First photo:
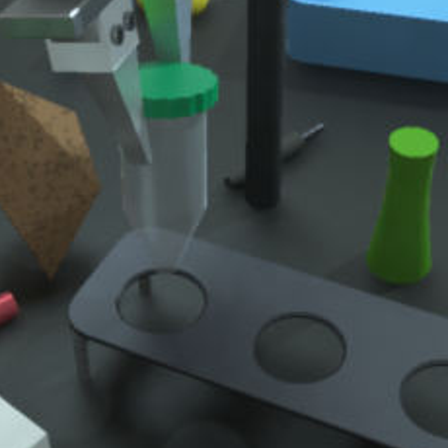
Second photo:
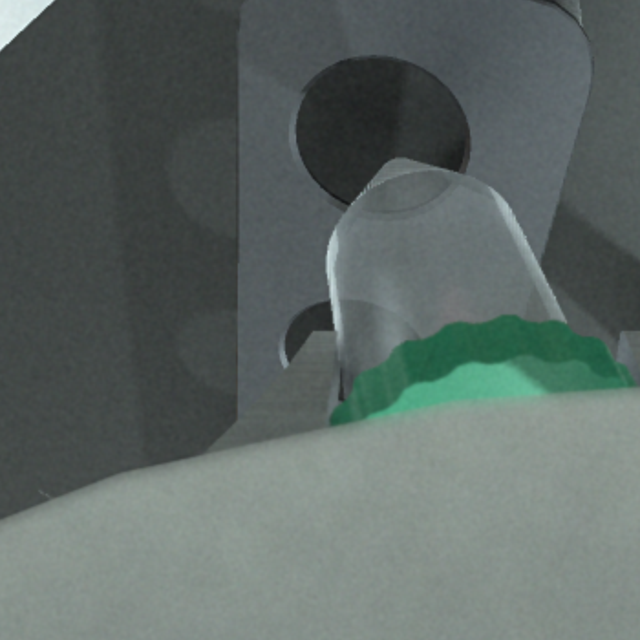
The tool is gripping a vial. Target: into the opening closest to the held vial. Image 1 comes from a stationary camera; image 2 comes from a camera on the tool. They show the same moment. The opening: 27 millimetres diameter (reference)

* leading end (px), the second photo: (399, 177)
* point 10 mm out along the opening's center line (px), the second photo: (371, 176)
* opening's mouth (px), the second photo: (379, 143)
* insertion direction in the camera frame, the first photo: [0.02, 0.76, 0.65]
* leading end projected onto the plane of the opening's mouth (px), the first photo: (167, 290)
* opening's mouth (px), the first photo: (161, 299)
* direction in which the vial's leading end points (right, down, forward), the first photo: [0.00, 0.90, 0.44]
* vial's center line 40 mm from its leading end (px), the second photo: (449, 340)
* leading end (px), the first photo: (165, 269)
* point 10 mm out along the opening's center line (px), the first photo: (160, 277)
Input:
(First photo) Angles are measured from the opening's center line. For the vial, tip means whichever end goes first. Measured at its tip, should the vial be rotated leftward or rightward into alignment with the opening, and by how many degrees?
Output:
Rightward, 2°
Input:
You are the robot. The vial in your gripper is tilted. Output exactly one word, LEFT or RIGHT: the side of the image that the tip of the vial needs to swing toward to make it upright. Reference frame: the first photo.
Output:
RIGHT
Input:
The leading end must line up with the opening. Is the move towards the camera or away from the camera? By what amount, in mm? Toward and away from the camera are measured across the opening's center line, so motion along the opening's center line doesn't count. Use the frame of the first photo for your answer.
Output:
towards, 3.7 mm
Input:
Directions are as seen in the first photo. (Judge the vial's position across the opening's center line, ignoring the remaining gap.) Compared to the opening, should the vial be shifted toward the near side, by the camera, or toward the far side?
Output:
Toward the near side, 3.7 mm.
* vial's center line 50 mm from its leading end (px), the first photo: (163, 120)
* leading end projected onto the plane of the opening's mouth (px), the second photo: (405, 146)
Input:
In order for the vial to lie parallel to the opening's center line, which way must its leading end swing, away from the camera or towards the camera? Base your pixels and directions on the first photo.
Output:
away
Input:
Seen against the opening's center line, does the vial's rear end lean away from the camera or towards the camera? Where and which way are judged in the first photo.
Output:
away
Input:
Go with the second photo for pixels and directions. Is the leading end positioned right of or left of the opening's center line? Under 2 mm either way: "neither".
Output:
right
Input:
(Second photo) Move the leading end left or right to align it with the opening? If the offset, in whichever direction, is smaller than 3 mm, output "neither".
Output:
left
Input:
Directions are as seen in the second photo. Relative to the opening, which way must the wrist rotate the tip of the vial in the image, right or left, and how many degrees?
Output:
Right, 13 degrees
